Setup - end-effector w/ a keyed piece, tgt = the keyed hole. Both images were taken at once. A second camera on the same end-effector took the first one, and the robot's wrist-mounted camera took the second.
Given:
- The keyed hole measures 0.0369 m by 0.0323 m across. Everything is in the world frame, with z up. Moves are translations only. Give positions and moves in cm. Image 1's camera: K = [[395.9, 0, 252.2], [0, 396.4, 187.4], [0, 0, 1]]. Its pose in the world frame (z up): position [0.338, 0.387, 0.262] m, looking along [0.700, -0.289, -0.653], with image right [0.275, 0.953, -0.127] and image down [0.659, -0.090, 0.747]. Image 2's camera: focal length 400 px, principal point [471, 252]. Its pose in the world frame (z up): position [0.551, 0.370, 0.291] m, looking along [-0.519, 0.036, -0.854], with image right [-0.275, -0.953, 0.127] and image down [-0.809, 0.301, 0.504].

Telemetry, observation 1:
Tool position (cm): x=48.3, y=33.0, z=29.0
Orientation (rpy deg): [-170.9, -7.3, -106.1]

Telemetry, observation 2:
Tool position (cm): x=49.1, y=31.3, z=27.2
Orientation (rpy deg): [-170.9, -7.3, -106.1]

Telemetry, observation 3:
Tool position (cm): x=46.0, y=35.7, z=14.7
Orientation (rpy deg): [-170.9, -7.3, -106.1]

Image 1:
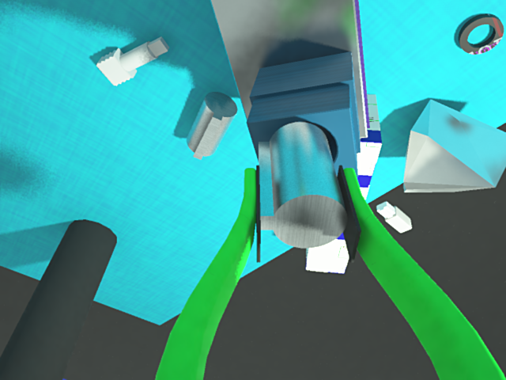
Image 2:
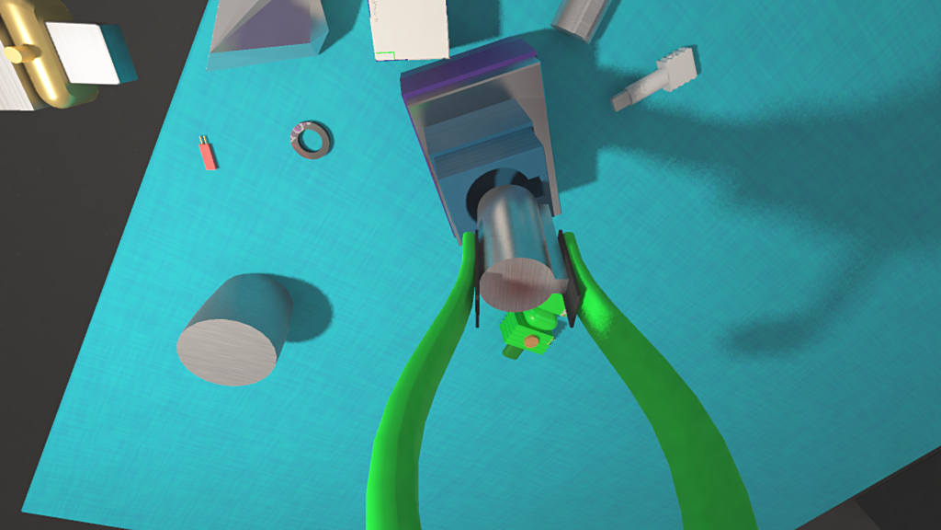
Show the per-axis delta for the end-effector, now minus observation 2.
x=-3.1, y=4.4, z=-12.5
